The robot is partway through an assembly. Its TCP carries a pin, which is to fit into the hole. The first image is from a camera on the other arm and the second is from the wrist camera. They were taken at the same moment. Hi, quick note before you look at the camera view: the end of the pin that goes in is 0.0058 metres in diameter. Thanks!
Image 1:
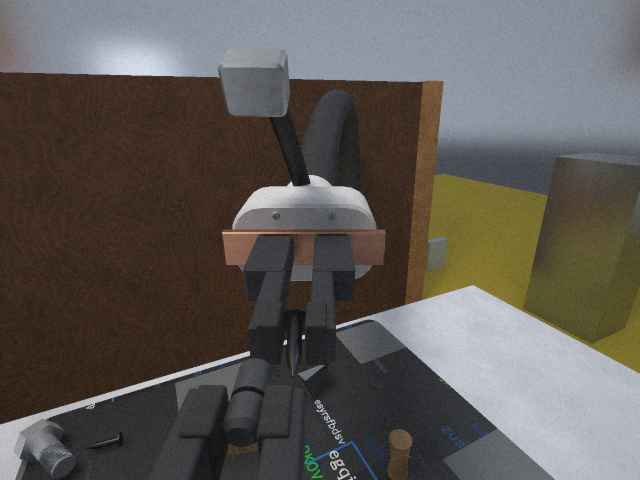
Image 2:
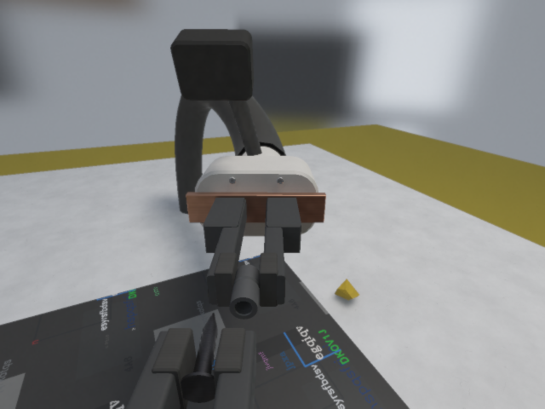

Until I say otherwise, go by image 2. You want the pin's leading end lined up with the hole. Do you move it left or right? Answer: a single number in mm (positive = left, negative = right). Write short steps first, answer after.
Tip at (213, 313), hole at (243, 308)
Gap along the axis ≈ 0.2 mm
Pushed straight in, it lands at (213, 313)
Its miss has a component of 28.6 px left
Scale that way ≈ 2.49 px/mm
Offset = 28.6 / 2.49 = 11.5 mm
Final answer: -11.5
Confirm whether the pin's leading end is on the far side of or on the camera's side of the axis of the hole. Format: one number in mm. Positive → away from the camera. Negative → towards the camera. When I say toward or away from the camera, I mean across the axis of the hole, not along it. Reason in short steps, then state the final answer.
Image 2: tip at (213, 313), hole at (243, 308)
Image 1: tip at (292, 376), hole at (256, 371)
Let g be the gap along the axis, d the offset away from image 2's camera, and s the offset to the right in image 2
s ≈ -11.5 mm
In image 2 it looks 3.1 mm out along the axis: 0.68 g + 0.73 d + 0.05 s = 3.1
In image 1 it looks 0.6 mm out along the axis: 0.71 g - 0.63 d - 0.31 s = 0.6
Solving: g = 0.2 mm, d = 4.9 mm
Final answer: 4.9
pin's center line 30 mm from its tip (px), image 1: (295, 322)
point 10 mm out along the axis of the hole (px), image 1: (261, 351)
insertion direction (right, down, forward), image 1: [0.00, 0.39, -0.92]
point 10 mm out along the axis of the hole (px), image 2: (241, 327)
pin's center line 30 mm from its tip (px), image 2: (200, 384)
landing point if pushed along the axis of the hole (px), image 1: (292, 377)
